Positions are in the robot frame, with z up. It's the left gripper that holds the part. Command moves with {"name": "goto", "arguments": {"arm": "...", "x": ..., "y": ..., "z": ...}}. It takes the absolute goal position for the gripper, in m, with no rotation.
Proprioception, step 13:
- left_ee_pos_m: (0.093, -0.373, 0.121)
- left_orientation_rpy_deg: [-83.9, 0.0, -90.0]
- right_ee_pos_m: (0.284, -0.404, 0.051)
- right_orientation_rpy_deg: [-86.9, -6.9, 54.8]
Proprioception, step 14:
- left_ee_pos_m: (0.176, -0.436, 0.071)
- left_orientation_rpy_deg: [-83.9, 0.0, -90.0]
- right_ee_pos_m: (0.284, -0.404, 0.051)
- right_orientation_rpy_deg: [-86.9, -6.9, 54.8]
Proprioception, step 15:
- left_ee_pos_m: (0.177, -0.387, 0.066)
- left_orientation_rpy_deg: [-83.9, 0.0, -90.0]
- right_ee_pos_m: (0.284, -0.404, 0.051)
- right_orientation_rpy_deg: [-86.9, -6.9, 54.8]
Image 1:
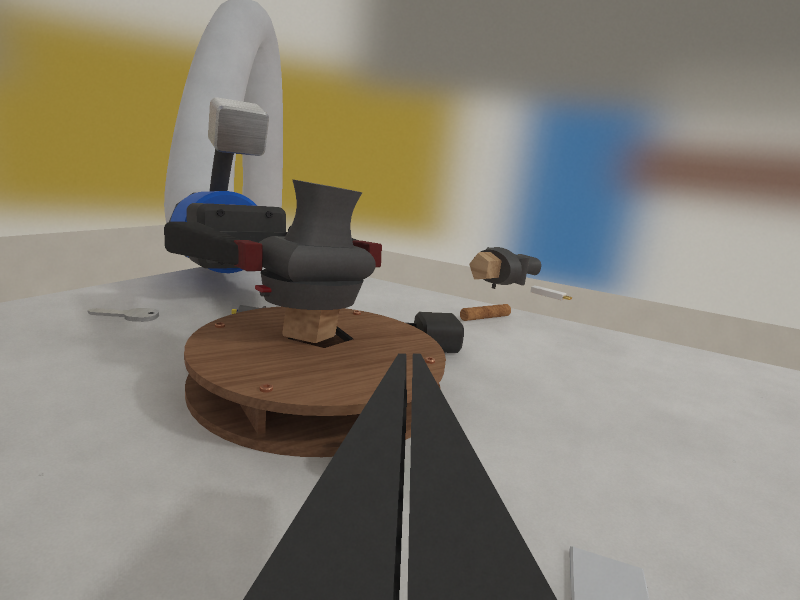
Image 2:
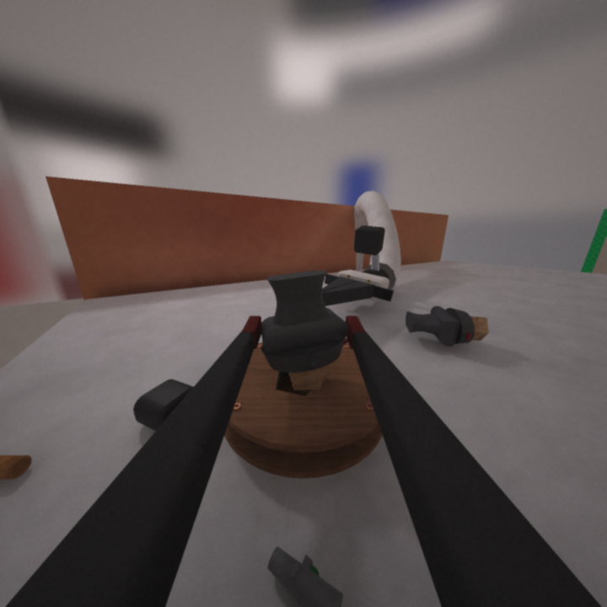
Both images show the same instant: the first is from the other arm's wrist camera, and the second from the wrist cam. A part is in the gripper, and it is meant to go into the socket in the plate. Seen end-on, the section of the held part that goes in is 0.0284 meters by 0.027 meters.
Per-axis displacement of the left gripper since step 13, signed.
(0.084, -0.014, -0.055)
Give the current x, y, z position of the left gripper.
(0.177, -0.387, 0.066)
